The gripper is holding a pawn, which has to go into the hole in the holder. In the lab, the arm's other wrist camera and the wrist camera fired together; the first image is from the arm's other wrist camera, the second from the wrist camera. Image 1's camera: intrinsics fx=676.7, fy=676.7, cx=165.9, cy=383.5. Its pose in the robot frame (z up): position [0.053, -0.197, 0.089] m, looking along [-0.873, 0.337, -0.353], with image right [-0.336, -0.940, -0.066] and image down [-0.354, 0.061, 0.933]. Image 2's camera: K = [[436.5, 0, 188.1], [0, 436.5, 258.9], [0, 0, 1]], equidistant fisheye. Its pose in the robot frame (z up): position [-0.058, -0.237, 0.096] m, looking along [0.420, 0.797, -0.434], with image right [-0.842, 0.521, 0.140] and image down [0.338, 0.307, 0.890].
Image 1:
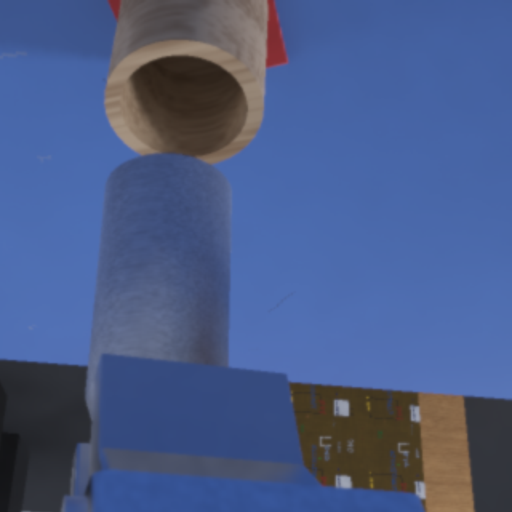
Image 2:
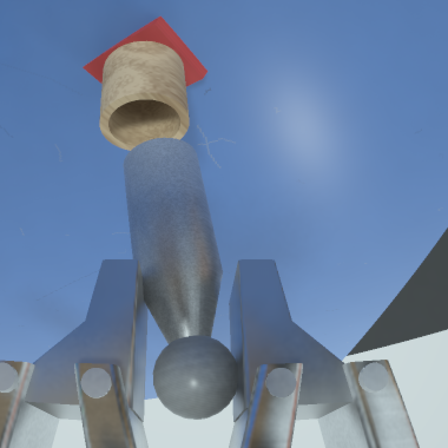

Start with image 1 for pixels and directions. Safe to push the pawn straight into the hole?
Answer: Not yet. Tilt the pawn's tail end 3° left and 5° toward the camera, pivoting on its leading end. Shift the pawn 1 mm right and 3 mm toward the camera. Then slide it straight in.
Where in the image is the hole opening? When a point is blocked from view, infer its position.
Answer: (183, 110)
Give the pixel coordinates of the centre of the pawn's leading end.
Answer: (168, 191)
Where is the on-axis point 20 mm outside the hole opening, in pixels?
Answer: (170, 226)
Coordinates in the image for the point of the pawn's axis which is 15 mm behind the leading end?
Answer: (162, 290)
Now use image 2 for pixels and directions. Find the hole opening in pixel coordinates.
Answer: (144, 124)
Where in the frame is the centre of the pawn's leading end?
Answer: (160, 161)
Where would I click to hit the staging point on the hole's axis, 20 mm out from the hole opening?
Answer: (146, 192)
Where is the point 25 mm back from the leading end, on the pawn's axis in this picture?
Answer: (175, 256)
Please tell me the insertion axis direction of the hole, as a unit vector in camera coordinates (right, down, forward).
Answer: [-0.07, -0.91, 0.40]
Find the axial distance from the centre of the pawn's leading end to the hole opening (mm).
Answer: 12 mm
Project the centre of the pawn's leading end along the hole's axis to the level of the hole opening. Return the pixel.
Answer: (158, 124)
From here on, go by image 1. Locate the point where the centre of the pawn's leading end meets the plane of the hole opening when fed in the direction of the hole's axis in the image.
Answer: (175, 127)
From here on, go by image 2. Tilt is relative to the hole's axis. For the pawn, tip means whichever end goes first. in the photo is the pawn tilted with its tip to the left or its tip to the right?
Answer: left
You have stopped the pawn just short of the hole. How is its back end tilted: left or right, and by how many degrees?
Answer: Right, 5°
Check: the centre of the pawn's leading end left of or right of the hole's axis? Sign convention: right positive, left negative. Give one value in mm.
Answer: 3
